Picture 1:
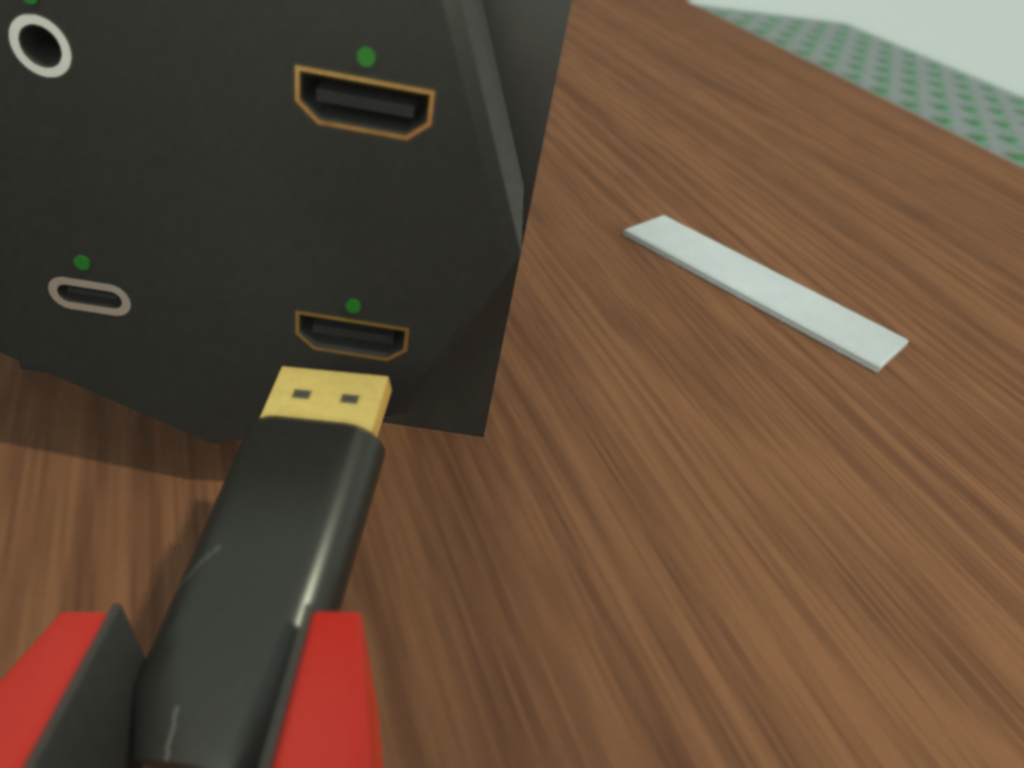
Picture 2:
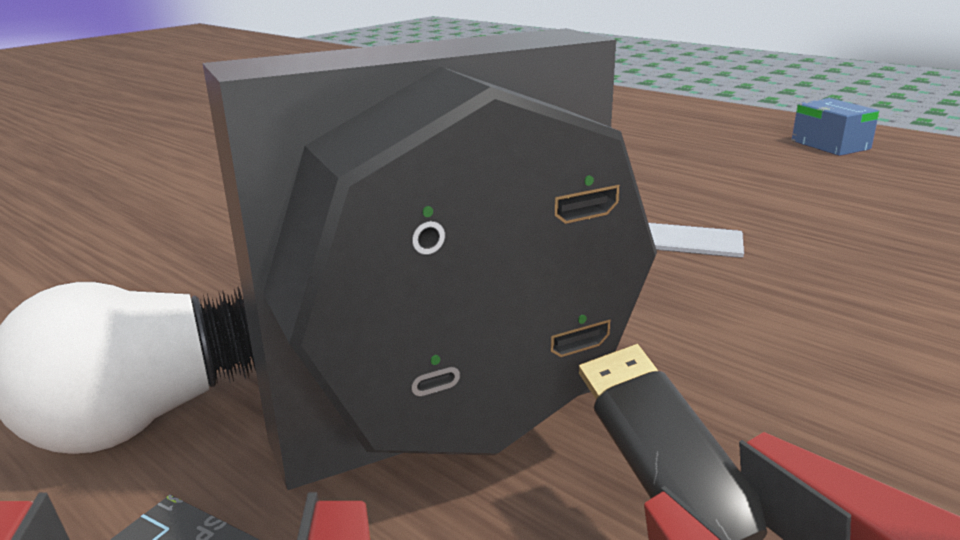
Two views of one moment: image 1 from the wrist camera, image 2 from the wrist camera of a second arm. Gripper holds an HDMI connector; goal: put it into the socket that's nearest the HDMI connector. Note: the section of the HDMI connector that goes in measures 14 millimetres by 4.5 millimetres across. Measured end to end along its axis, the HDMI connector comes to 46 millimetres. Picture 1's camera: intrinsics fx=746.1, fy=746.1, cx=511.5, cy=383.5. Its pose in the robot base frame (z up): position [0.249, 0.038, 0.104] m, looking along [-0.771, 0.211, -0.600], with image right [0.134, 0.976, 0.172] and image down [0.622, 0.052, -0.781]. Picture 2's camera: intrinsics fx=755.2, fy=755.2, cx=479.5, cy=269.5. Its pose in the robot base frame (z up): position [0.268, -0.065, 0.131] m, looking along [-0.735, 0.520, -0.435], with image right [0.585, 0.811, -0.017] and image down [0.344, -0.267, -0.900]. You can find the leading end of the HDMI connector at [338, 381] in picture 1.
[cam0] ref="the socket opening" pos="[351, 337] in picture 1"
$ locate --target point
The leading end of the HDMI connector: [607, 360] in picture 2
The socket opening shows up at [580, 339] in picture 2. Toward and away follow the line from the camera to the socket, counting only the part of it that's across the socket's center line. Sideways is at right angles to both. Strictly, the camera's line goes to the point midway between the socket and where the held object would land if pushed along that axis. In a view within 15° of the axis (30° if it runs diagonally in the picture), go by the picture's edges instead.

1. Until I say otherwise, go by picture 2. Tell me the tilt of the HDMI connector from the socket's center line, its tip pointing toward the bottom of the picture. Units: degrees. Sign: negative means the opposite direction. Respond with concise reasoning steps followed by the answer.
Tip at [607, 360]
30 mm back along its center line: [686, 471]
If it were straight, that would be at [703, 439]
The difference has a component of 36.5 px toward the bottom of the picture
At about 5.39 px/mm, that's 36.5 / 5.39 = 6.8 mm
Its tail end leans asin(6.8 / 30) = 13° that way, so its tip points toward the top of the picture
So: -13

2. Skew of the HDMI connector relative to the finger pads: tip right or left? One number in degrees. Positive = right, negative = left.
8

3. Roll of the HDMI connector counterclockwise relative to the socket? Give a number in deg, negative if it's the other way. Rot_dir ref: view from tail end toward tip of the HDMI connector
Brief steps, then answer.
Across its tip, its midline runs from [578, 371] to [636, 350]
Matched to the socket, that would run from [579, 367] to [635, 353]
So it's rolled about 10° counterclockwise
So: 10
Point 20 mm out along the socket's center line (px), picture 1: [318, 431]
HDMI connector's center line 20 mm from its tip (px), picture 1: [289, 517]
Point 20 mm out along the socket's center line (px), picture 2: [634, 384]
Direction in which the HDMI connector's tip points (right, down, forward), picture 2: [-0.37, -0.61, 0.70]
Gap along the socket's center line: 10.0 mm
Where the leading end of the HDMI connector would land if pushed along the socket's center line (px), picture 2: [581, 339]
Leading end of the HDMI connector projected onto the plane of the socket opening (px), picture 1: [354, 338]

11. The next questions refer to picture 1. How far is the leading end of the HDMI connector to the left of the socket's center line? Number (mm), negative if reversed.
-0.3
